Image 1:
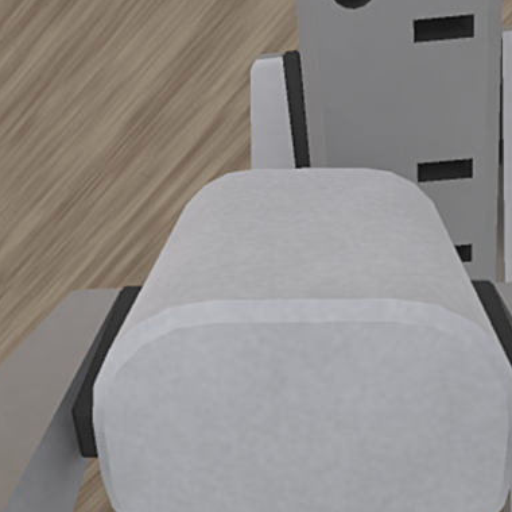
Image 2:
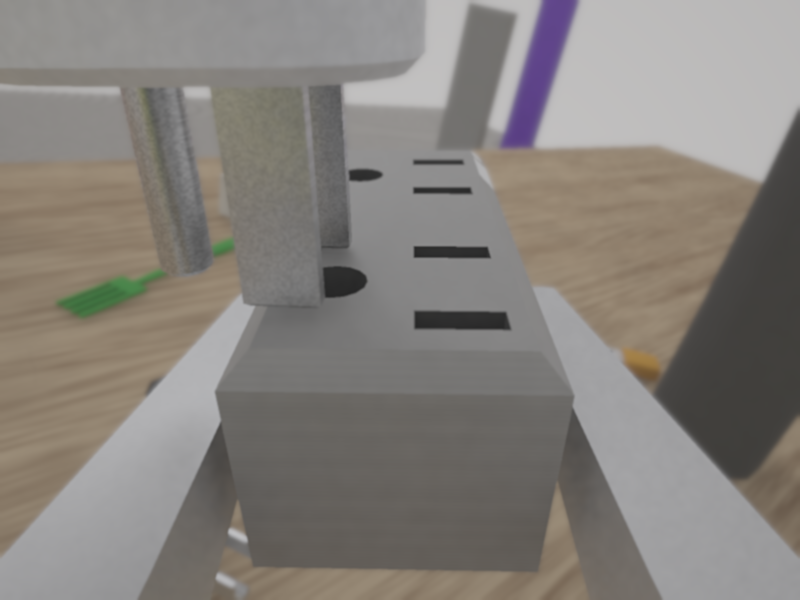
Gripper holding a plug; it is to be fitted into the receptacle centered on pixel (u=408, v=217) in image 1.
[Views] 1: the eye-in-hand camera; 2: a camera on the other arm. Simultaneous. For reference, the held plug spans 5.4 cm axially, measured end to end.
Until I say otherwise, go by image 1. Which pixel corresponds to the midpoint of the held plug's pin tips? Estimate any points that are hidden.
(311, 220)
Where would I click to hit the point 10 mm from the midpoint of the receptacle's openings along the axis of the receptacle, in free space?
(418, 245)
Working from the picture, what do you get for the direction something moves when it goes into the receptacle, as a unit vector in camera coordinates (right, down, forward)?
[-0.01, -0.45, 0.90]
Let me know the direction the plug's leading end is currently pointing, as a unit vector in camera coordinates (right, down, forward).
[0.01, -0.40, 0.92]
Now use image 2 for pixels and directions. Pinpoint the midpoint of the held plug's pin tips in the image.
(249, 270)
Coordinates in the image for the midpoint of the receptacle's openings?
(399, 281)
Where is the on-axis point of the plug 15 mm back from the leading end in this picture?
(224, 97)
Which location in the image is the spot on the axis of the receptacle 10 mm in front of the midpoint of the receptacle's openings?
(398, 173)
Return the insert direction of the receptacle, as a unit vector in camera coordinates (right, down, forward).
[0.00, 0.86, 0.50]
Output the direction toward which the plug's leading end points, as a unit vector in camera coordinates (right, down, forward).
[0.01, 0.89, 0.46]
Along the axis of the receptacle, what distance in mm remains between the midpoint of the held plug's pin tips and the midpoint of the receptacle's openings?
0 mm
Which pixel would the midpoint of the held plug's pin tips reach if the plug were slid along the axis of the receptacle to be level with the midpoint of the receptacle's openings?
(250, 275)
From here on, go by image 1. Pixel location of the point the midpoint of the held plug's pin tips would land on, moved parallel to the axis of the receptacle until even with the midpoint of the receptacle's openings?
(311, 218)
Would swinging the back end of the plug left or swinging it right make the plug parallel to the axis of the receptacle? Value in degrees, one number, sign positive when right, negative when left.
0
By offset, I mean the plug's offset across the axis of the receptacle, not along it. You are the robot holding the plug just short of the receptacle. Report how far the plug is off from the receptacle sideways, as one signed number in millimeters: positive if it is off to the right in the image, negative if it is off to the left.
-14 mm
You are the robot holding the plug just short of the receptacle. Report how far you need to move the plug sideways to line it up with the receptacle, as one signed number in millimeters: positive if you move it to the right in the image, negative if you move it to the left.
+14 mm
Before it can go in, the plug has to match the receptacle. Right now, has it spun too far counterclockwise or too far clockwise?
clockwise
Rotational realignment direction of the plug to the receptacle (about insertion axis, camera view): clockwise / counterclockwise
counterclockwise
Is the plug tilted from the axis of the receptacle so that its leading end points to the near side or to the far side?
far side
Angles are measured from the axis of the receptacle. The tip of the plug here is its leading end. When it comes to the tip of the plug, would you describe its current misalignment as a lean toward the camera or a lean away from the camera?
Away
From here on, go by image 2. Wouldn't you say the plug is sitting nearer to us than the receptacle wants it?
No
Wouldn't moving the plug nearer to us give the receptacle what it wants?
Yes
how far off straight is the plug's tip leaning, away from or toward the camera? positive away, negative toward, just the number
-3°
